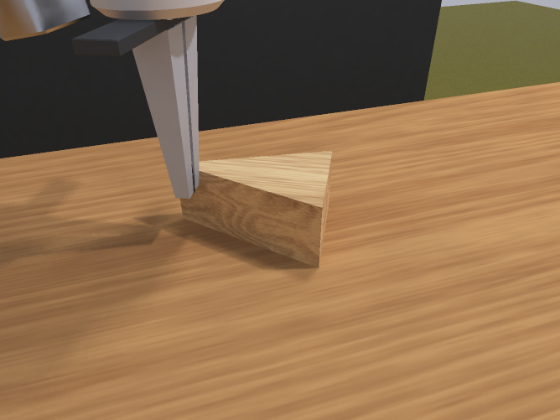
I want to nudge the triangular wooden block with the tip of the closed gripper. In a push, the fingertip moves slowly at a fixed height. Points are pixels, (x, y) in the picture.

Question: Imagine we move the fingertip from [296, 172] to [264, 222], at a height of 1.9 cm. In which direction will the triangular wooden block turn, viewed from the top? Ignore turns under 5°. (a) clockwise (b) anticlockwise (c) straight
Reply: a
